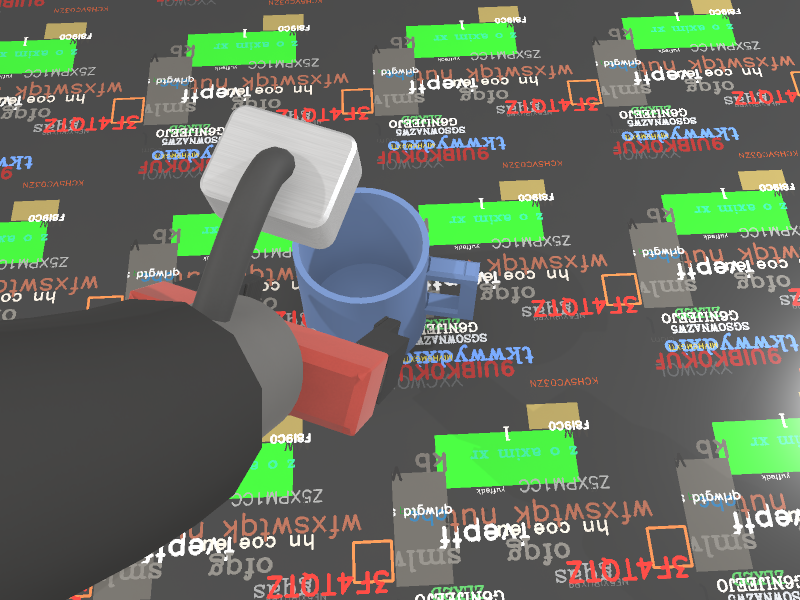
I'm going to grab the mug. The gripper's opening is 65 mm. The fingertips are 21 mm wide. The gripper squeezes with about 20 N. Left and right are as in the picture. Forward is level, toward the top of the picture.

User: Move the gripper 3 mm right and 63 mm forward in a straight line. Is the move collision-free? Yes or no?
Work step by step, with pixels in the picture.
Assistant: Path of the gripper's tip: (320, 316) to (329, 213)
Height above the table: 79 mm to 79 mm
After 22 mm, a finger hits the mug at (382, 299).
Answer: No
